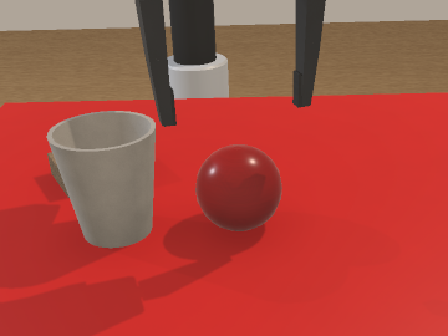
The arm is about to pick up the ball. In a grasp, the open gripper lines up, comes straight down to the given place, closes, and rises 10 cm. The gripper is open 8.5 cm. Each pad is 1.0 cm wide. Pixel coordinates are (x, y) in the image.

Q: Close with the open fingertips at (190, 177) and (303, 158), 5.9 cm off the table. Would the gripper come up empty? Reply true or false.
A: true
